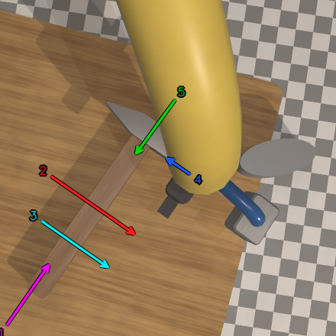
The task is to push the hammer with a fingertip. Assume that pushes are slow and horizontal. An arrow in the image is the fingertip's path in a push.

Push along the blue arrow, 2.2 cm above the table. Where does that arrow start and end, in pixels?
From (189, 173) to (167, 158)

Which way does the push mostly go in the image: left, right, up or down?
left

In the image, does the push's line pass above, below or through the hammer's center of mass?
Through it

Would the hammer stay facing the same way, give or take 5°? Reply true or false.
true
